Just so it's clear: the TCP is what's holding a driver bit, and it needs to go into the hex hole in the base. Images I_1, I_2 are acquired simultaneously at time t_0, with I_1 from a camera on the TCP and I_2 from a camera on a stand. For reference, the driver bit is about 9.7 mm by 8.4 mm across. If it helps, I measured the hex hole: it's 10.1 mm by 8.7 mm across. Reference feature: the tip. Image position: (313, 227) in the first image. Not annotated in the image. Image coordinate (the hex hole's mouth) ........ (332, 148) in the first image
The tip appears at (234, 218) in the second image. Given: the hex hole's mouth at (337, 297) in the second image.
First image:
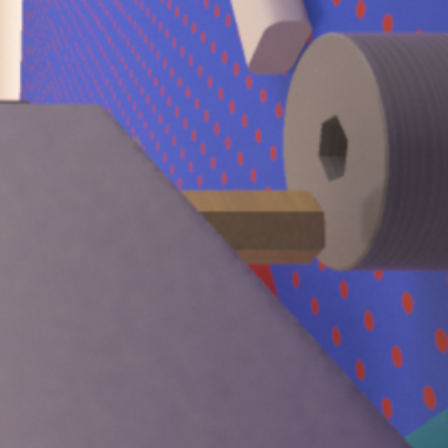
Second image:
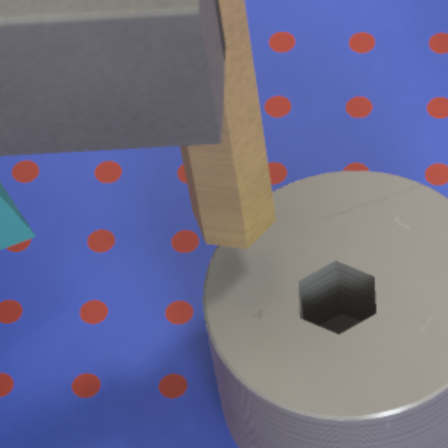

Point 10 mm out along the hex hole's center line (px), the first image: (262, 148)
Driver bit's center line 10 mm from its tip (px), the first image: (237, 227)
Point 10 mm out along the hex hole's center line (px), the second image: (331, 249)
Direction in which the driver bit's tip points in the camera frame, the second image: [-0.02, 0.50, 0.86]
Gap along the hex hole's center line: 6.5 mm
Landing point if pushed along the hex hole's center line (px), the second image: (240, 249)
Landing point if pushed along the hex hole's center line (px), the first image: (362, 227)
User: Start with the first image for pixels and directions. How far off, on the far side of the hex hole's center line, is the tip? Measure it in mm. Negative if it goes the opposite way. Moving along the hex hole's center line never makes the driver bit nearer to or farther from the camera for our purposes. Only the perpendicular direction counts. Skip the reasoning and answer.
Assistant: -7.7
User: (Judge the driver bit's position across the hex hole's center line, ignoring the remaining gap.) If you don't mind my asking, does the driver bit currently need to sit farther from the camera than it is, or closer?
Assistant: farther
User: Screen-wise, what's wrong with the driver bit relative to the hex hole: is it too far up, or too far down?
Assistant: It's too far down on the screen.
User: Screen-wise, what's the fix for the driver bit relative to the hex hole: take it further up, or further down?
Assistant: Take it further up on the screen.
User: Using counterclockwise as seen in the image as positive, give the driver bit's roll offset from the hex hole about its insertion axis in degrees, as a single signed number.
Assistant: 17
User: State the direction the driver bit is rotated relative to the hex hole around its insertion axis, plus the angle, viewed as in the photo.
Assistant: counterclockwise, 17°
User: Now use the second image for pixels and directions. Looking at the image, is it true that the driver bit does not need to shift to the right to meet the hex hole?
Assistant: No
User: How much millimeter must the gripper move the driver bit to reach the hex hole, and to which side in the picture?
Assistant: 10.2 mm to the right
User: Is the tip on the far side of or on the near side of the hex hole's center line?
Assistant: Far side
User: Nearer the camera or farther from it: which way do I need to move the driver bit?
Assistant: Nearer the camera.
